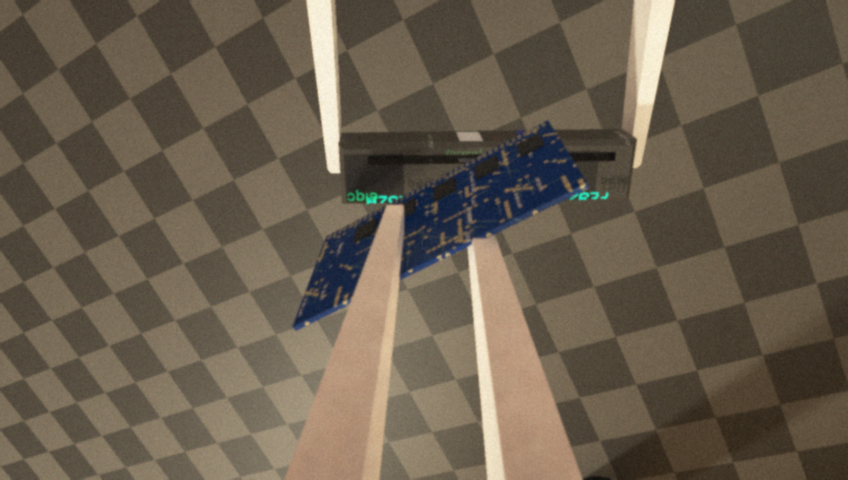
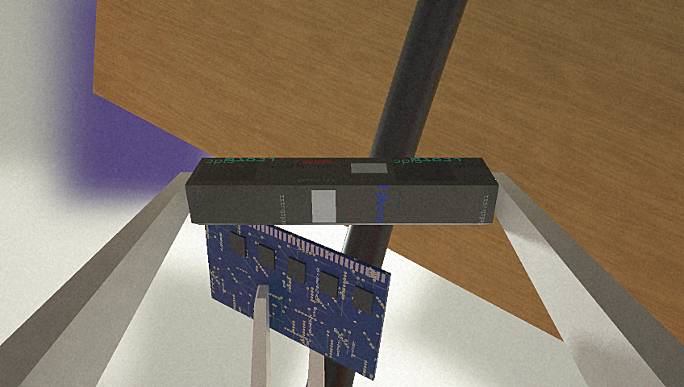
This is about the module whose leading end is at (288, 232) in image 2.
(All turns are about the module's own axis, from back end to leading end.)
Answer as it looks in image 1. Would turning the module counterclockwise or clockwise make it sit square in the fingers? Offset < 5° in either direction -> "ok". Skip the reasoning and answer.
Clockwise
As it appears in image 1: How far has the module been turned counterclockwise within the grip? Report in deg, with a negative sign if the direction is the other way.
30
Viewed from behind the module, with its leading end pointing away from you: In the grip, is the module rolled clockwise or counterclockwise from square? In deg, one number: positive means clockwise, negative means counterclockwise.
-30
